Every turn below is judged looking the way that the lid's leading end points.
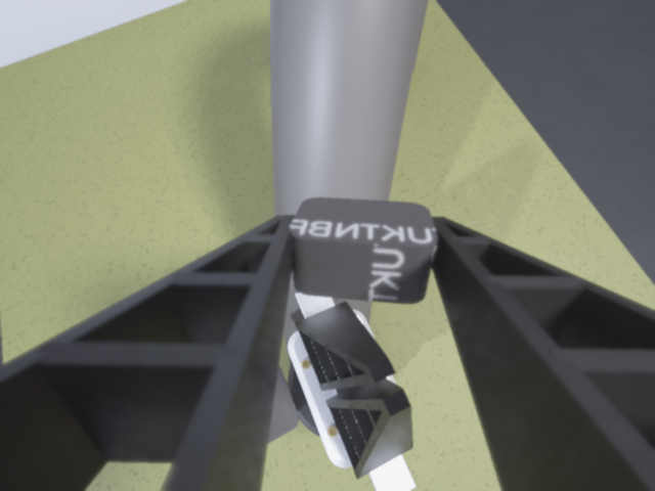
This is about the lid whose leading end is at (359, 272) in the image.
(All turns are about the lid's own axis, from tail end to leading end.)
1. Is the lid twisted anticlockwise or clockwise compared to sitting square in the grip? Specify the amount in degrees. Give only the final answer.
Clockwise, 7 degrees
